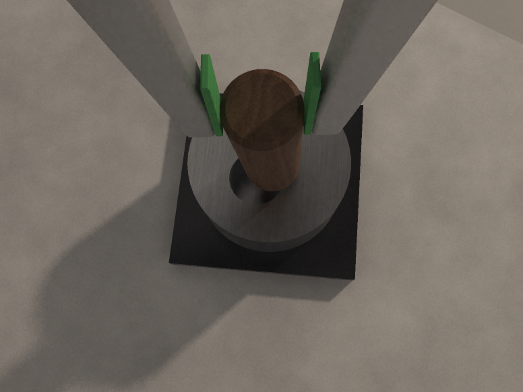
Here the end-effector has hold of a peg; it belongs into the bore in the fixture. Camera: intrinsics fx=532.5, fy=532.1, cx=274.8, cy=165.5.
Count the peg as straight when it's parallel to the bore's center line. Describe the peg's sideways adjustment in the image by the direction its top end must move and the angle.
Right, 2°

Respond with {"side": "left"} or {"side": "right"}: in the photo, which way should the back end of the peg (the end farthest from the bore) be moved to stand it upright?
{"side": "right"}

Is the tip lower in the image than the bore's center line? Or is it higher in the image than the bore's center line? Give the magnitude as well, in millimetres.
higher, 5 mm

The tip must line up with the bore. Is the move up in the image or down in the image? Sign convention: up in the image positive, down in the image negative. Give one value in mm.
-5

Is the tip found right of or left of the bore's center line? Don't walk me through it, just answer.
right

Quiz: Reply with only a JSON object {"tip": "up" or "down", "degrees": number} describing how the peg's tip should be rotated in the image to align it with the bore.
{"tip": "down", "degrees": 5}

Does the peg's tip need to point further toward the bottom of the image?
Yes

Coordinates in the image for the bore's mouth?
(256, 177)

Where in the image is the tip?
(272, 164)

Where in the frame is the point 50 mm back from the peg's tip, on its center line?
(267, 140)

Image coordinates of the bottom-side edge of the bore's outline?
(256, 204)

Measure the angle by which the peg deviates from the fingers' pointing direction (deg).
5°

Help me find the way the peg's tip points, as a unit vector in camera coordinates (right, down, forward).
[0.03, 0.18, 0.98]

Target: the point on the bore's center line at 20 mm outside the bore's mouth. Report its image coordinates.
(255, 166)

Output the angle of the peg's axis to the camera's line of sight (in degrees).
11°

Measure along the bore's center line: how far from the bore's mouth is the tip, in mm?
Hard to tell from nearly end-on: probably 0 to 18 mm. A look from the side would settle it.

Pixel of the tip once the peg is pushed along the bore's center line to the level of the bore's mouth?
(272, 167)

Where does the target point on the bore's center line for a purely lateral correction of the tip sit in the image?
(256, 175)
